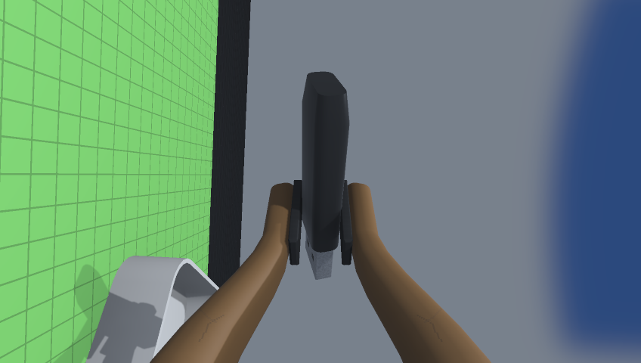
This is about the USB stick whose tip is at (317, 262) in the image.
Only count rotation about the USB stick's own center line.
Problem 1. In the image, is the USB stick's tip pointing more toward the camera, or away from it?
Away

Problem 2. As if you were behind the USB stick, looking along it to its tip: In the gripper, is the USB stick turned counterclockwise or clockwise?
Counterclockwise

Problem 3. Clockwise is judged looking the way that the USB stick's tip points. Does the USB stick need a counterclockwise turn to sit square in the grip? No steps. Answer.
No
